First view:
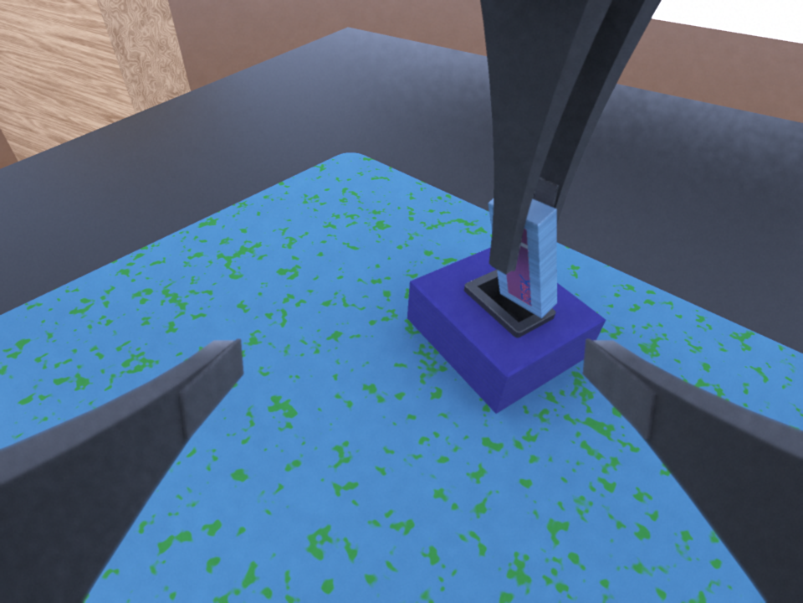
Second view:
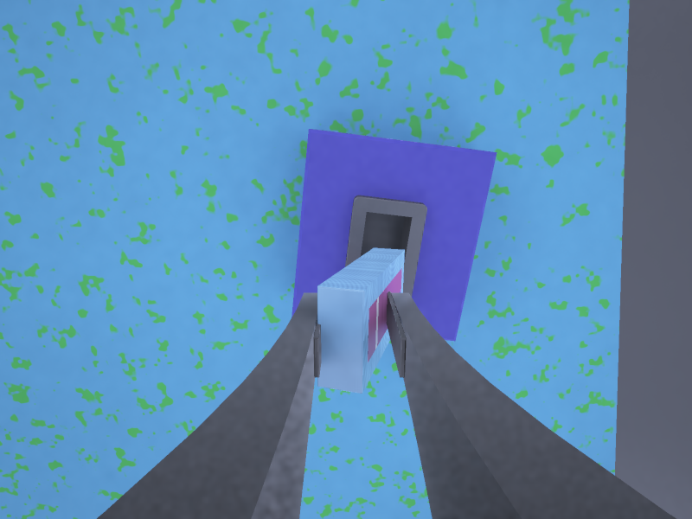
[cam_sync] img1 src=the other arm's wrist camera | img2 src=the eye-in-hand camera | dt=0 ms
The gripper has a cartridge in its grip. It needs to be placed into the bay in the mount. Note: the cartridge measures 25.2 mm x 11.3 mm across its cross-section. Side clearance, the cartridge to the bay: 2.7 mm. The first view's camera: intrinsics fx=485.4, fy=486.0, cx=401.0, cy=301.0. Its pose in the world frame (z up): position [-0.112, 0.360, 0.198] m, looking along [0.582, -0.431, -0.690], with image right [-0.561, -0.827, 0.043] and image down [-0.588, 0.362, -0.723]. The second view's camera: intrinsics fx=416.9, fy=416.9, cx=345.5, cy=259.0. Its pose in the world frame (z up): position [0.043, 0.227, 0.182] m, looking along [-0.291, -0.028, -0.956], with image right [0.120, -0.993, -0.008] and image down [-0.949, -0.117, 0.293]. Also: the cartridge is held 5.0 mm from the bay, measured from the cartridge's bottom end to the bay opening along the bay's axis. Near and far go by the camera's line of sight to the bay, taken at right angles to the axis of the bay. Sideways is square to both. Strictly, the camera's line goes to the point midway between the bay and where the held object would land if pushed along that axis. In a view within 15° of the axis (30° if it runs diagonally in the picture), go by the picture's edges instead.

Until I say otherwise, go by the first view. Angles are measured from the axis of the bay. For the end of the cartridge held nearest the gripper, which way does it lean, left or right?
left

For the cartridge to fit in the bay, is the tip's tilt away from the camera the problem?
Yes

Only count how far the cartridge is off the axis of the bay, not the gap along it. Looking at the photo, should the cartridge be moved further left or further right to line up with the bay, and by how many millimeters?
Further left, 8.8 mm

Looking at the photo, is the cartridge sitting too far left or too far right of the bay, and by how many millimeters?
Too far right, 8.8 mm

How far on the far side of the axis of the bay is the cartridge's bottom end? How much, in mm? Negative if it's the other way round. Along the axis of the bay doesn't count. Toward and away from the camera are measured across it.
-2.9

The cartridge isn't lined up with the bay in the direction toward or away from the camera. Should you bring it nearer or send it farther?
Farther

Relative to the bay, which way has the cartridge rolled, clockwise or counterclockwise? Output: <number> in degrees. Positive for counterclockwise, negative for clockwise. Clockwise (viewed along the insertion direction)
+7

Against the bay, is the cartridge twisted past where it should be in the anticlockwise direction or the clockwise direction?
anticlockwise

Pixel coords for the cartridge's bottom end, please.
[527, 298]

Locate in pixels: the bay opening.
[509, 297]

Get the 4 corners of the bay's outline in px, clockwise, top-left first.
[477, 286], [500, 275], [543, 309], [518, 322]

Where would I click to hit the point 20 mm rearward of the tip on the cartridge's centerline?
[525, 271]

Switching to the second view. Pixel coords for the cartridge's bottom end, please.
[388, 282]

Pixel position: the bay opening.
[383, 254]

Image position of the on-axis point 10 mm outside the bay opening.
[385, 262]

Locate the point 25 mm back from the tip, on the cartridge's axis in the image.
[372, 301]

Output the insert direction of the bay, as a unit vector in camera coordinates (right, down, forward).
[0.01, -0.29, 0.96]

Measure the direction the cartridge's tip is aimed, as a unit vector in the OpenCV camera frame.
[0.29, -0.18, 0.94]

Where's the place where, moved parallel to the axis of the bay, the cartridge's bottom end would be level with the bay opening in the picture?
[386, 278]

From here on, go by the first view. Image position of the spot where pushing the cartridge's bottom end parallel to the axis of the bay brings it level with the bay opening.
[525, 306]

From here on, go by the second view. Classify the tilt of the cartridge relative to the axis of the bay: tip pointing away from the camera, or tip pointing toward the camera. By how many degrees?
10° away

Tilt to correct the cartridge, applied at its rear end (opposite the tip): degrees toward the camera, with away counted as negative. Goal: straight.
-10°
